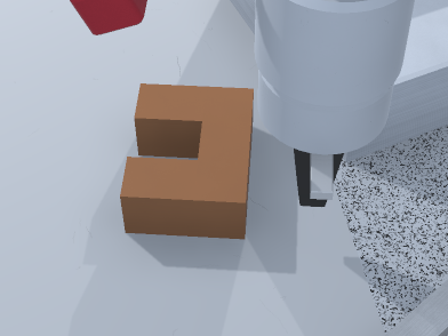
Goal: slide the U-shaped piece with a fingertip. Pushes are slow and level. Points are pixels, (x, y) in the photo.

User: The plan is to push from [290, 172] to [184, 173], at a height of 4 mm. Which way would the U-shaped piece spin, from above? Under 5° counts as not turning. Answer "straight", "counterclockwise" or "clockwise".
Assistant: straight
